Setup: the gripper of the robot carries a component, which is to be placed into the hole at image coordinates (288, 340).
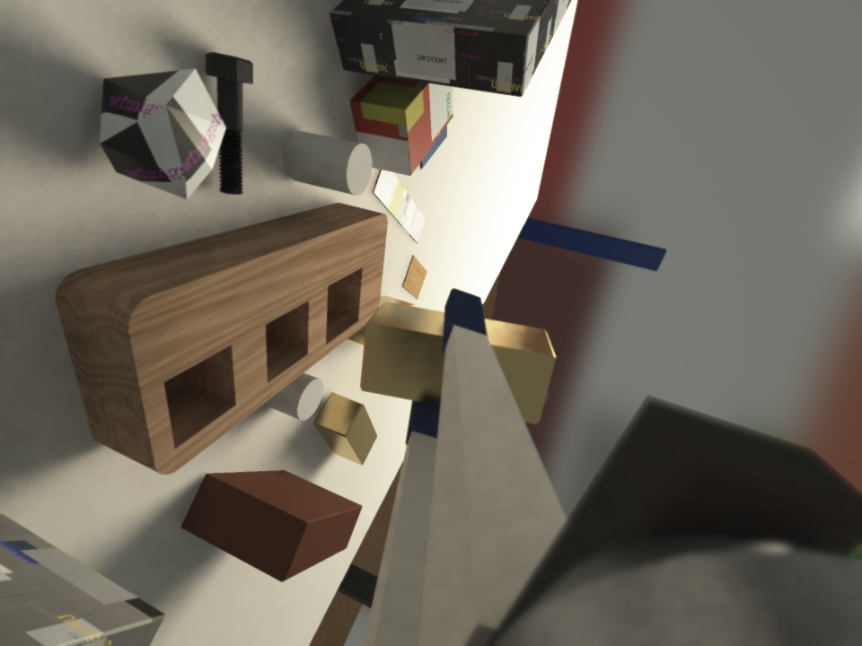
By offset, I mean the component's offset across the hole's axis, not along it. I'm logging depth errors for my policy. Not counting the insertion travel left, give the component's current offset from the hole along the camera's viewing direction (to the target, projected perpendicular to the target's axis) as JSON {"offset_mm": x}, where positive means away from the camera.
{"offset_mm": -17.2}
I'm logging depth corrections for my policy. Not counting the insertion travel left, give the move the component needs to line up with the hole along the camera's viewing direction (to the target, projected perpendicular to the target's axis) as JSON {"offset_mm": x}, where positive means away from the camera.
{"offset_mm": 17.2}
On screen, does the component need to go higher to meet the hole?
No
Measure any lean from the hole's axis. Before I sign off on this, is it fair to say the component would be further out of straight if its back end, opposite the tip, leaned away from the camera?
Yes
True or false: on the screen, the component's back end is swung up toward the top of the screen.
True
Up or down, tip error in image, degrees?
Down 9°
